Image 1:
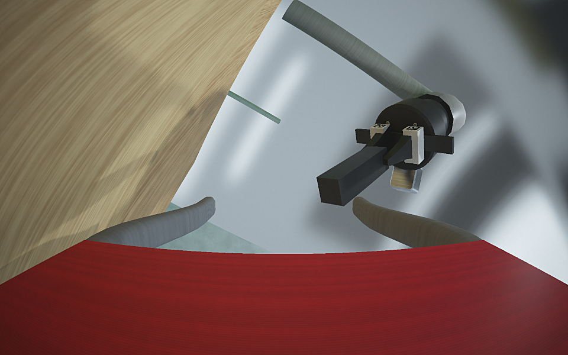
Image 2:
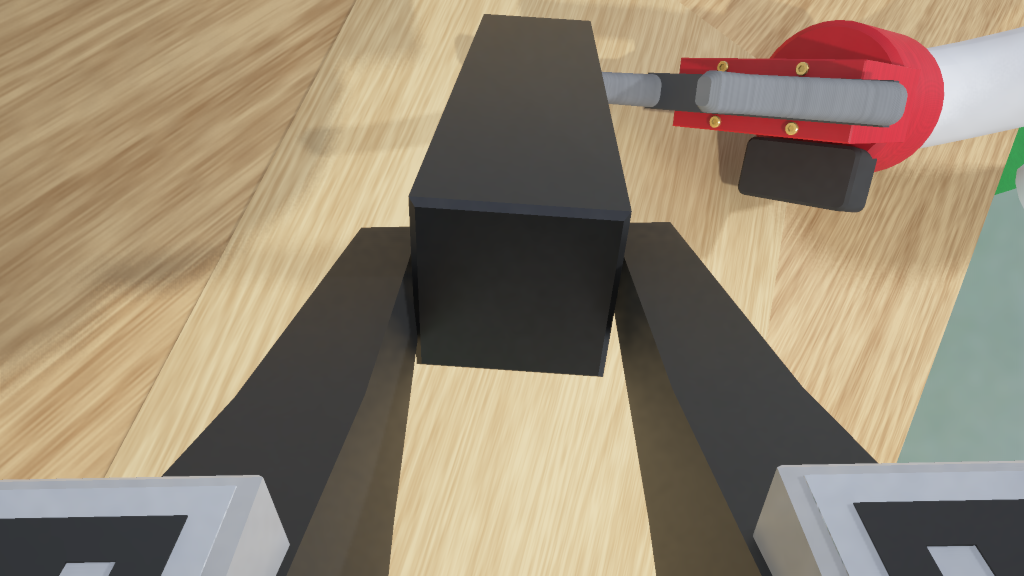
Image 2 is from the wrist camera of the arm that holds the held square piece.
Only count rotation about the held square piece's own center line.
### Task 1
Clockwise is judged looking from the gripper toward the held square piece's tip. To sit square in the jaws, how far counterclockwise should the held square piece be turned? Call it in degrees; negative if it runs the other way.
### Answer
4
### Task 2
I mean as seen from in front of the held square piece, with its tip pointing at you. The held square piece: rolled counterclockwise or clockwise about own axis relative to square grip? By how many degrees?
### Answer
counterclockwise, 4 degrees
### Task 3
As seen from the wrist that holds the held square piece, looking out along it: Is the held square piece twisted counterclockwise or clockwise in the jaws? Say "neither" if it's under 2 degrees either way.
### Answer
clockwise
